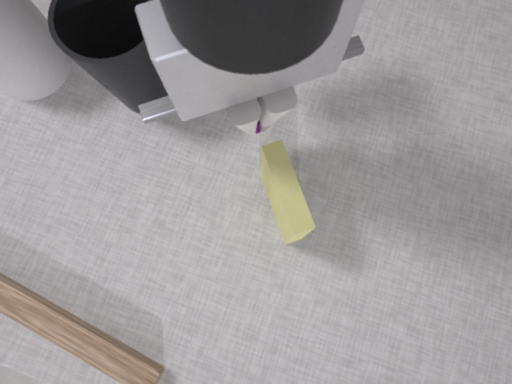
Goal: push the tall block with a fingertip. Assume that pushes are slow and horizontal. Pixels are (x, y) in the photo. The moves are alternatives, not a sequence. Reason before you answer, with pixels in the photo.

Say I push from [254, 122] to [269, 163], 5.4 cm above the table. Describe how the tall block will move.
Center of mass: [283, 197]
Looking along the push, its line passes 0.3 cm right of the center of mass.
That leaves almost no lever to turn it.
Answer: It slides along with almost no turn.

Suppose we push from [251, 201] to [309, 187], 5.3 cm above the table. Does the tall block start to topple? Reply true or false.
Center of mass: [283, 197]
The push is 5.3 cm up, and the edge of the base is 0.7 cm past the center of mass.
Tipping takes table friction over about 0.1, and most tables have more.
Answer: true

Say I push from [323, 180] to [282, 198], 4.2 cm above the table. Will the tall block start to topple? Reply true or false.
Center of mass: [283, 197]
The push is 4.2 cm up, and the edge of the base is 0.8 cm past the center of mass.
Tipping takes table friction over about 0.2, and most tables have more.
Answer: true
